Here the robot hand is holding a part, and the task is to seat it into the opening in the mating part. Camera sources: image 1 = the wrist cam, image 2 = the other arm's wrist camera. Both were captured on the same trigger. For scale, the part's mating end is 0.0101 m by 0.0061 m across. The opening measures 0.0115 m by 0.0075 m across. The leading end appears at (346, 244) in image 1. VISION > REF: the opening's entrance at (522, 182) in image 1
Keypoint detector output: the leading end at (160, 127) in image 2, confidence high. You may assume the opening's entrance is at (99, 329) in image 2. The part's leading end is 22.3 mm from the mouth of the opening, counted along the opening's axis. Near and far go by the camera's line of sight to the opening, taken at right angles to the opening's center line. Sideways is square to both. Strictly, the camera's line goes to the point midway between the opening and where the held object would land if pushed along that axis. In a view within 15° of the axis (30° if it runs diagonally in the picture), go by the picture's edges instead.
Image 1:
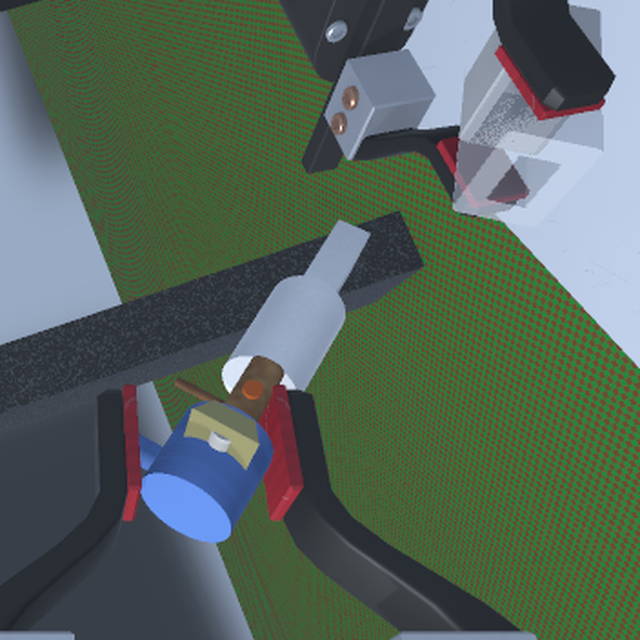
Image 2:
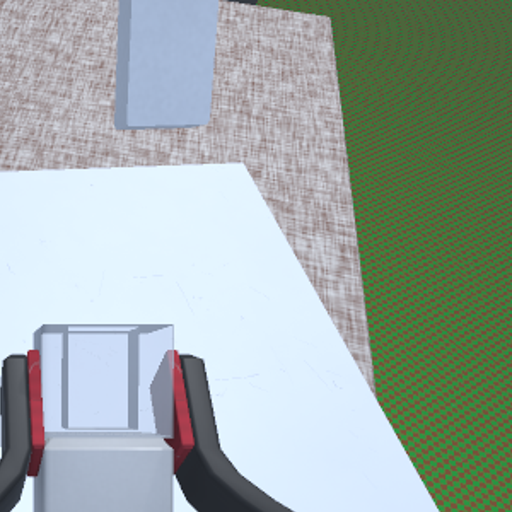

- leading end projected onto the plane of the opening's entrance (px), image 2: (159, 305)
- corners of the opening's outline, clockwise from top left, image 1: (519, 155), (562, 164), (524, 207), (485, 199)
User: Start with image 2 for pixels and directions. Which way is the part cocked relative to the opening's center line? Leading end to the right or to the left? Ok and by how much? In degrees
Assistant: 2° left
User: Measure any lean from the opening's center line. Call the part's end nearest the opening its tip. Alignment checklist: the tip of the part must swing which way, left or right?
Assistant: right
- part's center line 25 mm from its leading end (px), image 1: (287, 341)
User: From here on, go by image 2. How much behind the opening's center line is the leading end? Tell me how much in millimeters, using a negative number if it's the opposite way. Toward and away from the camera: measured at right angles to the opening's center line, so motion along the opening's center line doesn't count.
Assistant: -28.7
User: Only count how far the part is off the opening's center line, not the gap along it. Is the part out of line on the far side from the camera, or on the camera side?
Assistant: On the camera side, 28.7 mm.
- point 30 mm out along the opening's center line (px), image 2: (99, 150)
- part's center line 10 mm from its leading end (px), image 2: (165, 37)
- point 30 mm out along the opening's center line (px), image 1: (516, 312)
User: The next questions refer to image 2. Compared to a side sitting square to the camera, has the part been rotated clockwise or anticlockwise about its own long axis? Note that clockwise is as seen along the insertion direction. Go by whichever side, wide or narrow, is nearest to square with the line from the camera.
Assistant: anticlockwise
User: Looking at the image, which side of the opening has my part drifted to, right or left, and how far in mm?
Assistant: Right, 8.4 mm
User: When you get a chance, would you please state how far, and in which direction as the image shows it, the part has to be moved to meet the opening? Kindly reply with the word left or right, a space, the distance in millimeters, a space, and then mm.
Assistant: left 8.4 mm
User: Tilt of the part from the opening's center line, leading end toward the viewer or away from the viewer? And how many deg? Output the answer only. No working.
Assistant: 17° away
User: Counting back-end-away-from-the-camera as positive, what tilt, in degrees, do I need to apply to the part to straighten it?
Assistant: 17 degrees
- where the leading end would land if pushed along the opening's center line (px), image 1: (360, 155)
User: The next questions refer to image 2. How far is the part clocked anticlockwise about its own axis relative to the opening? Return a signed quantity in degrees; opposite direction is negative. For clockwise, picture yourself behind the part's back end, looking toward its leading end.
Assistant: 2
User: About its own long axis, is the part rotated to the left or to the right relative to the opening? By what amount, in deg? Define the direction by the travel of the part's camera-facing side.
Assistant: 2° right
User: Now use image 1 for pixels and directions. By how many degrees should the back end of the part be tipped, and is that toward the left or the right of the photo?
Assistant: 15°, toward the right.
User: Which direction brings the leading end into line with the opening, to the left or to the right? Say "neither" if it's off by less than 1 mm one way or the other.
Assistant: right
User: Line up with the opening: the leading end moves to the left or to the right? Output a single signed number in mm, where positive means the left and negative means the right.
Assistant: -28.5
